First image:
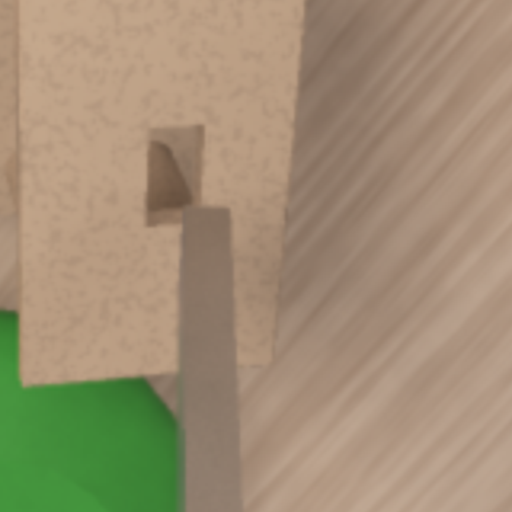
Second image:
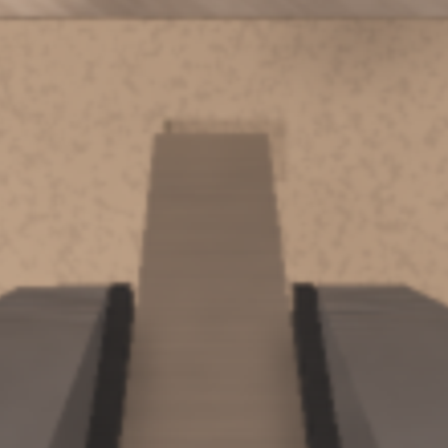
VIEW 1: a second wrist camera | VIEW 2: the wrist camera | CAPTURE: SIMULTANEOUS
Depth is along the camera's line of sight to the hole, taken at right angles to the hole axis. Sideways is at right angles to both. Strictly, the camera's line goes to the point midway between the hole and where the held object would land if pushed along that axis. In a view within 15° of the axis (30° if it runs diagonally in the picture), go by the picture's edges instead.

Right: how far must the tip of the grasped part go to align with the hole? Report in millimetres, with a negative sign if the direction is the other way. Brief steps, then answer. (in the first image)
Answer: Tip at (203, 249), hole at (174, 176)
Gap along the axis ≈ 12.5 mm
Pushed straight in, it lands at (170, 178)
Its miss has a component of 4.0 px left
Scale that way ≈ 11.36 px/mm
Offset = 4.0 / 11.36 = 0.4 mm
Answer: 0.4
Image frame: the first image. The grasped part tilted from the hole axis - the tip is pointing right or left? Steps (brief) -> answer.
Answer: Tip at (203, 249)
30 mm back along its center line: (208, 501)
If it were straight, that would be at (303, 465)
The difference has a component of 101.2 px left
At about 14.34 px/mm, that's 101.2 / 14.34 = 7.1 mm
Its tail end leans asin(7.1 / 30) = 14° that way, so its tip points right
Answer: right
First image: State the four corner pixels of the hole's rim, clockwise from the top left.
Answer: (148, 128), (205, 124), (199, 223), (145, 227)
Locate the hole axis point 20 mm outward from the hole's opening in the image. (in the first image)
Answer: (229, 295)
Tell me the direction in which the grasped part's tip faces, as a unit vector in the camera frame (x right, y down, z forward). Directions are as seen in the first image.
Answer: [-0.01, -0.69, 0.73]
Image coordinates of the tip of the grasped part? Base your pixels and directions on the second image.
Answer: (211, 158)
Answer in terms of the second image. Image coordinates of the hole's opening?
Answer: (225, 150)
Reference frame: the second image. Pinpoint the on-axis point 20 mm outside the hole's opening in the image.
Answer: (199, 155)
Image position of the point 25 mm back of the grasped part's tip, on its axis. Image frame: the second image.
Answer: (212, 250)
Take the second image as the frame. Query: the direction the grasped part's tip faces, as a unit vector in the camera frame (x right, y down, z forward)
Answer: [0.01, -0.18, 0.98]
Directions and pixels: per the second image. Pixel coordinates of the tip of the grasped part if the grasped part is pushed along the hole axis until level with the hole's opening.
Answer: (227, 154)
